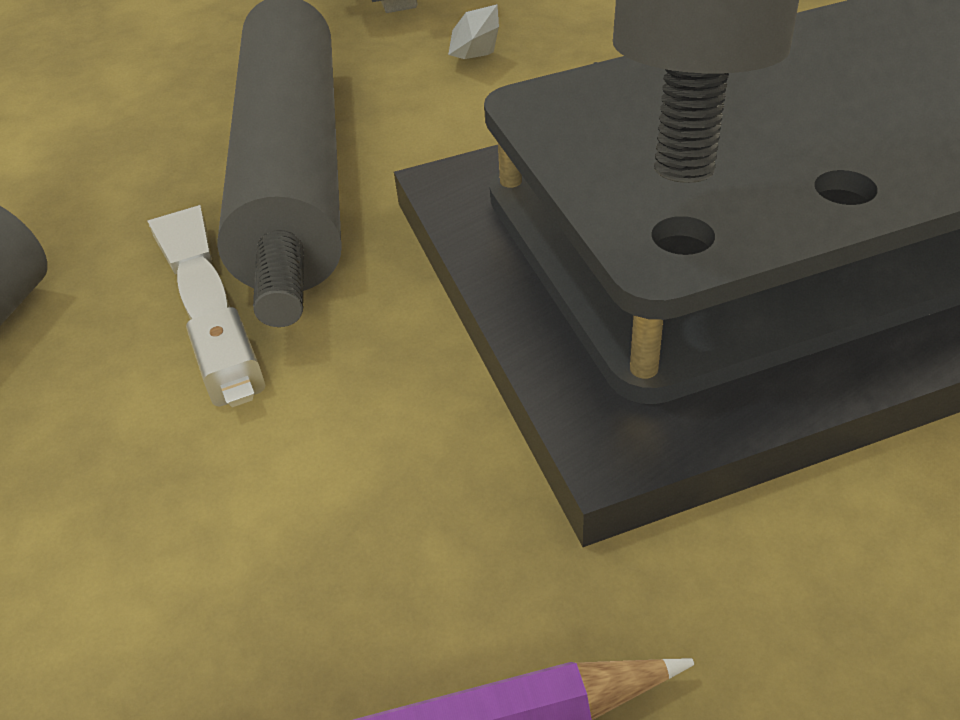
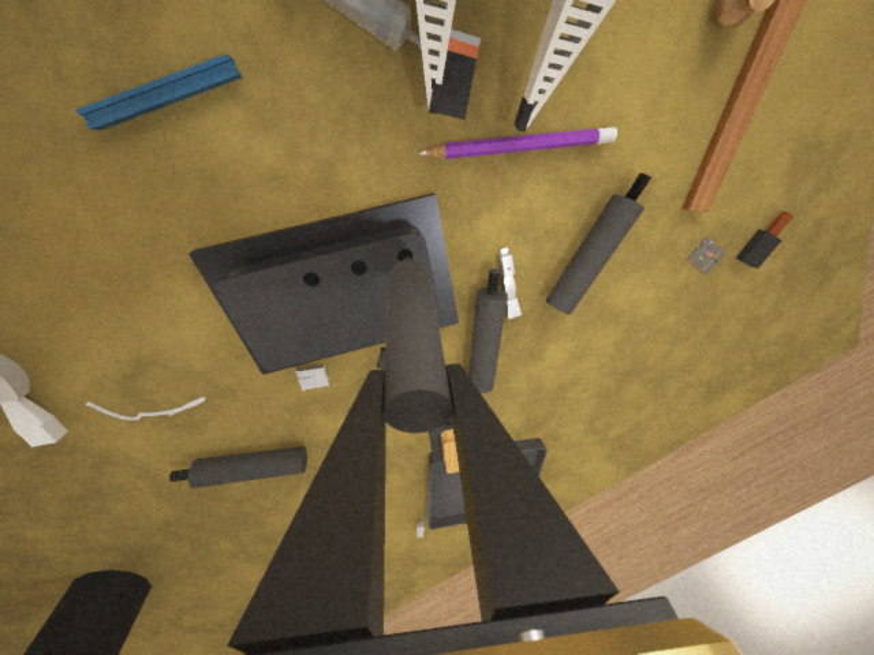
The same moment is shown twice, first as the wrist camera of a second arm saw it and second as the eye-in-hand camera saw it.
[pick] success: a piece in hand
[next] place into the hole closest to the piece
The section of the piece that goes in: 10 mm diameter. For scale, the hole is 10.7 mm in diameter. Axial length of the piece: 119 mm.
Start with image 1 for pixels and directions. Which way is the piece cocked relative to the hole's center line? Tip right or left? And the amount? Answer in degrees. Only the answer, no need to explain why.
1 degree left
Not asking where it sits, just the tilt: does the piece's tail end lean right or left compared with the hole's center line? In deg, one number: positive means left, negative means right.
-1
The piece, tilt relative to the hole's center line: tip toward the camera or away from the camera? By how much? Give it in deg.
10 degrees toward
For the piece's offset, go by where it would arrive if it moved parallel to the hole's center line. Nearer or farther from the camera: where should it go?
nearer
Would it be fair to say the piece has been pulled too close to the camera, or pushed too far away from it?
pushed
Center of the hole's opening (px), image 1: (683, 235)
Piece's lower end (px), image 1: (683, 170)
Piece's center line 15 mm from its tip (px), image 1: (695, 80)
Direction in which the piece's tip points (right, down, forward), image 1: [0.01, 0.81, 0.59]
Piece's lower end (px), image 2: (408, 264)
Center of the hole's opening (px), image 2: (405, 256)
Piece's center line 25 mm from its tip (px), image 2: (409, 283)
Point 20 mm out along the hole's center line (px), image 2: (408, 265)
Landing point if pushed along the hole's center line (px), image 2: (406, 258)
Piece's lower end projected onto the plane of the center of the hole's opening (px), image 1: (677, 231)
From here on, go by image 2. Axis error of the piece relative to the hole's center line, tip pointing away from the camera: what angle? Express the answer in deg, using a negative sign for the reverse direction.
-7
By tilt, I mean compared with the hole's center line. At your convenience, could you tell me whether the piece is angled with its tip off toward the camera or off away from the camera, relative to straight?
Toward
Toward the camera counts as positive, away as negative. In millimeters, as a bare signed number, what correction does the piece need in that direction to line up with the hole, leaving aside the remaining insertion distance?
1
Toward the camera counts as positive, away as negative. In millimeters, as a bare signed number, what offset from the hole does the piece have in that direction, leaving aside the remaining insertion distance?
-1
